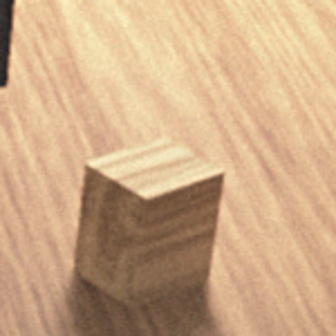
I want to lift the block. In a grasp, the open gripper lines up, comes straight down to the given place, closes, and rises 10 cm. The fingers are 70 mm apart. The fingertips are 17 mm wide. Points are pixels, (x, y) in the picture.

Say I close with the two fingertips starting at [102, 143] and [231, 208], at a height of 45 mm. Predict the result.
It's held firmly, and lifts cleanly.
